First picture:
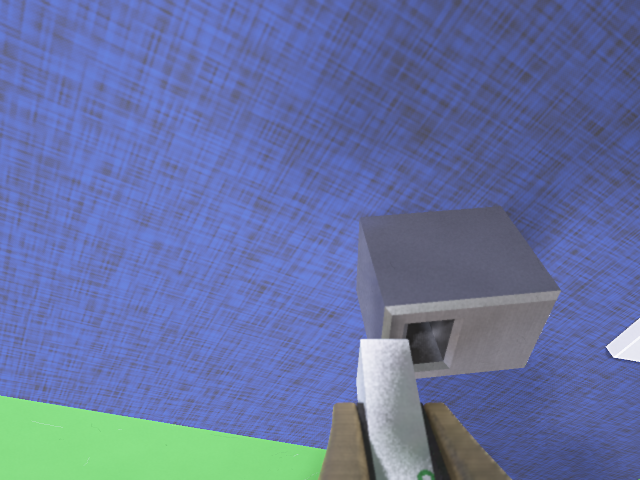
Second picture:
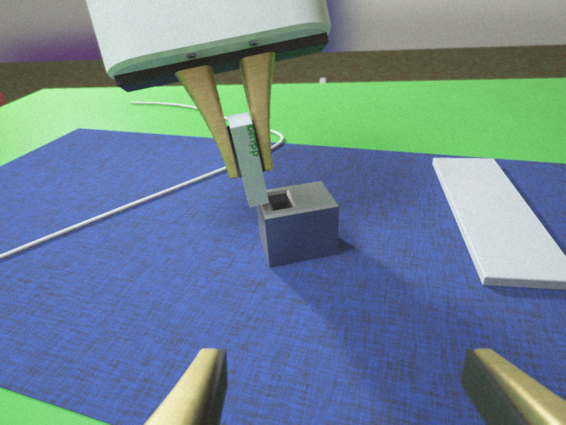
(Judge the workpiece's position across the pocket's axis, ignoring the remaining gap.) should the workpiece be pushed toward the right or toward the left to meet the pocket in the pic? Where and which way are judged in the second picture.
toward the right

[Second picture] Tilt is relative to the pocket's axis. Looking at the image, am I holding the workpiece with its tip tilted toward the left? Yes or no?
No

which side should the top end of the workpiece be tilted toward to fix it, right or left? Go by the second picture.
right

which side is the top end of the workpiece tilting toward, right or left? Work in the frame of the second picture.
left

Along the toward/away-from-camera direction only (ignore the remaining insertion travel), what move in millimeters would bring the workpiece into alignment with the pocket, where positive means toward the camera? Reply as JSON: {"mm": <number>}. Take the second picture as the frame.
{"mm": -1}
